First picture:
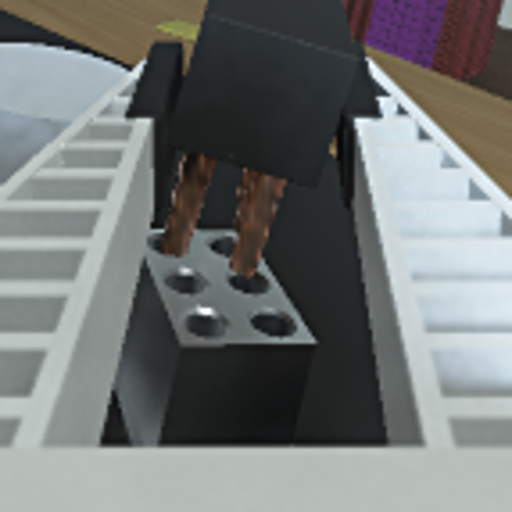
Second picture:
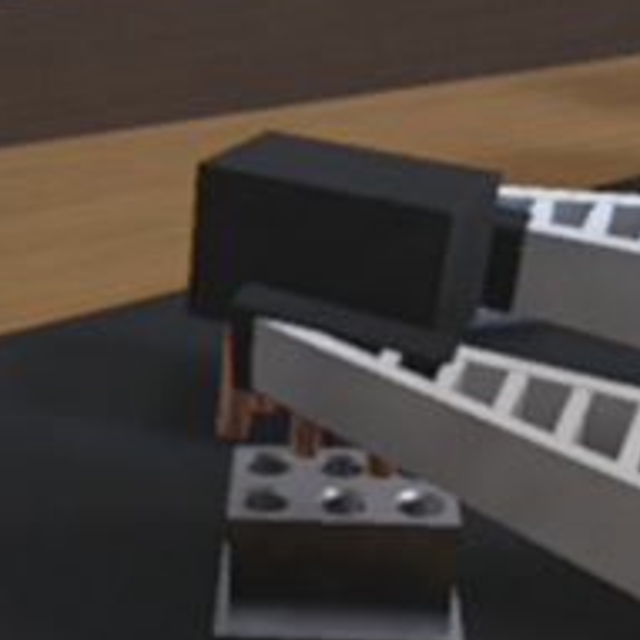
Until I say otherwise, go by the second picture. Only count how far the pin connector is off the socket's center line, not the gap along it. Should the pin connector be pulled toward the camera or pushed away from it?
pushed
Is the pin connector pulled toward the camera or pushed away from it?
pulled
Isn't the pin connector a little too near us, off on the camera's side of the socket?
Yes
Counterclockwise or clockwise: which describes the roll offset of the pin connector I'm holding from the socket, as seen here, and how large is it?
Clockwise, 21°.
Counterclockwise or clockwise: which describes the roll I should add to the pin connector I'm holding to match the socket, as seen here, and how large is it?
Counterclockwise, 21°.
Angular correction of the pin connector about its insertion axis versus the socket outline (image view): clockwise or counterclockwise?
counterclockwise
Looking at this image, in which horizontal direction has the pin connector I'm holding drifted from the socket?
To the left.
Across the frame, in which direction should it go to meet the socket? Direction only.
right
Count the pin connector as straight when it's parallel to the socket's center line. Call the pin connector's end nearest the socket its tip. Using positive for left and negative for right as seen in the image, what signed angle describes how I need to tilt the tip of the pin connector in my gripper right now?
-5°
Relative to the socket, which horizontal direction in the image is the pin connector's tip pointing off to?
Left
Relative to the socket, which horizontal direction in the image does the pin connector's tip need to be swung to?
Right
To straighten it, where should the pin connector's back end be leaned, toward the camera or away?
It should be leaned toward the camera.
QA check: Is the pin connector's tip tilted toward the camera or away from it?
The tip is tilted 2° toward the camera.
